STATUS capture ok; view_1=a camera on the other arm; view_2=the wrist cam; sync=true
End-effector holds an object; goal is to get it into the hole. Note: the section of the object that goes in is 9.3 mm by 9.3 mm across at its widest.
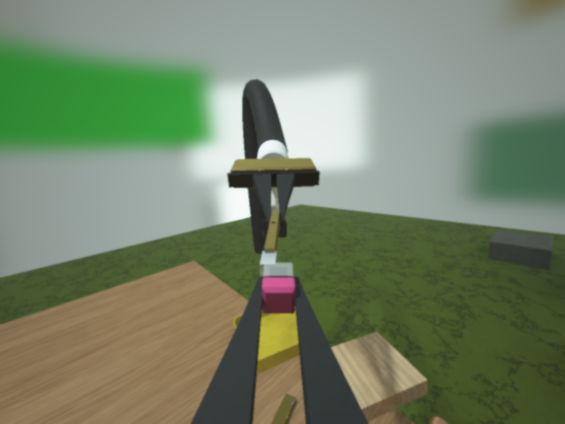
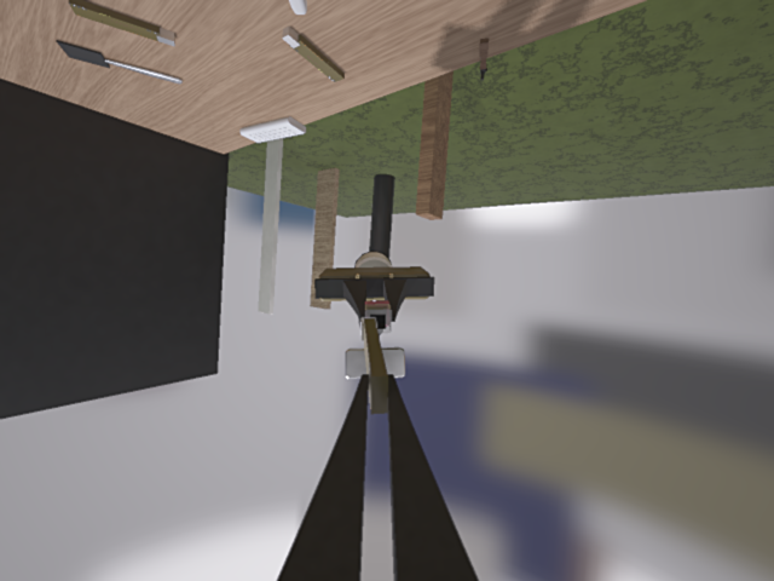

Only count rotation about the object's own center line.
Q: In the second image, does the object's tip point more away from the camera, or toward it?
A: Away
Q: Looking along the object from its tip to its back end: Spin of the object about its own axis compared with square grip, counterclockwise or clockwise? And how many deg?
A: Clockwise, 0.3 degrees
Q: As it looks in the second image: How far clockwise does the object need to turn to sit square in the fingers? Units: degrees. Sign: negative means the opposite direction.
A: 0.3
